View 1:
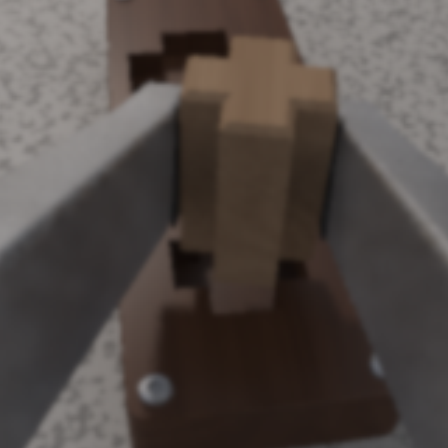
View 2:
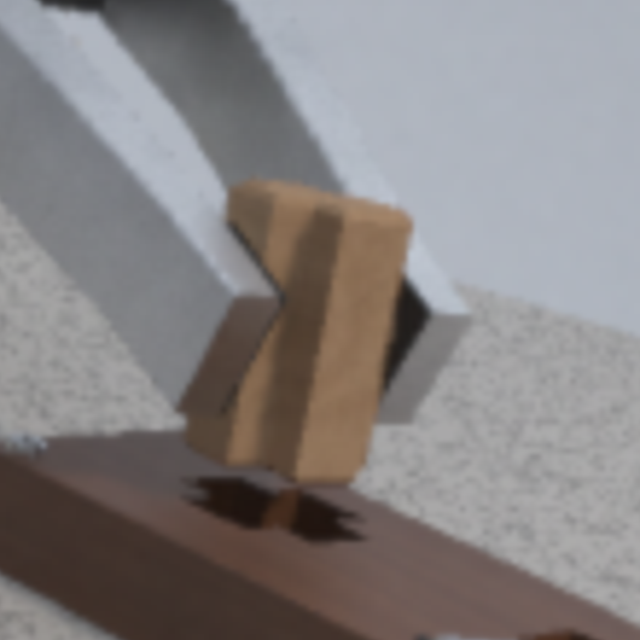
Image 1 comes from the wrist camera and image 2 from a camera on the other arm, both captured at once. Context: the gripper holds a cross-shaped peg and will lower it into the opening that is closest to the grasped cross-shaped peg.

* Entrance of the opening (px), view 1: x=237, y=258
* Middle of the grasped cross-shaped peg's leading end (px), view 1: x=247, y=237
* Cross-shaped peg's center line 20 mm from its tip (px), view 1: x=254, y=163
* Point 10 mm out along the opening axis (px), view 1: x=239, y=224
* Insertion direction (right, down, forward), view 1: [-0.03, 0.74, 0.67]
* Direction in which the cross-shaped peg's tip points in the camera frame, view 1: [-0.03, 0.71, 0.70]
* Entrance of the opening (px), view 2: x=274, y=508
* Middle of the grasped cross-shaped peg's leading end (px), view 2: x=273, y=461
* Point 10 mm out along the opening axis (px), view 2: x=289, y=443
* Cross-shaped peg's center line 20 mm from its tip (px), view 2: x=299, y=326
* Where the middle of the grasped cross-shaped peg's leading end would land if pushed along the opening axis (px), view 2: x=263, y=507
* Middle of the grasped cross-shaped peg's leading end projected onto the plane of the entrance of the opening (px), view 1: x=245, y=261

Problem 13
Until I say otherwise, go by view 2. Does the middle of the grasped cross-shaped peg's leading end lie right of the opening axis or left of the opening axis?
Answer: Left

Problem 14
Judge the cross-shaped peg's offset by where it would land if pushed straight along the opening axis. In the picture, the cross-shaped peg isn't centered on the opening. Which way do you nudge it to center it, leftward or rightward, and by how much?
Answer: Rightward, 1.6 mm

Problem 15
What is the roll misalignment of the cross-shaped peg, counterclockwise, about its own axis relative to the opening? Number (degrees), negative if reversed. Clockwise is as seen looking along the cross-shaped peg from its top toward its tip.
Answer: -12.6

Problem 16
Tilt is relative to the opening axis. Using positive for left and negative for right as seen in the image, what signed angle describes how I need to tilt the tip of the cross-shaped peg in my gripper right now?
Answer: 1.7°

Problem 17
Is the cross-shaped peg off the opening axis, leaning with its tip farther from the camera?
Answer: No

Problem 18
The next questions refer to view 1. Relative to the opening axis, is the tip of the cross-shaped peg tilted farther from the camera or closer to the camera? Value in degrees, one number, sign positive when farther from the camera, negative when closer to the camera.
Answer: 2.4

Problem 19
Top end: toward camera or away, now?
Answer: toward

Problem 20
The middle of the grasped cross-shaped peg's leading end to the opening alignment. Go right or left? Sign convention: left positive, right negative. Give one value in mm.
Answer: 1.7

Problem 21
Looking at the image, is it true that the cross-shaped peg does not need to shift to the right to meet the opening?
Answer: Yes
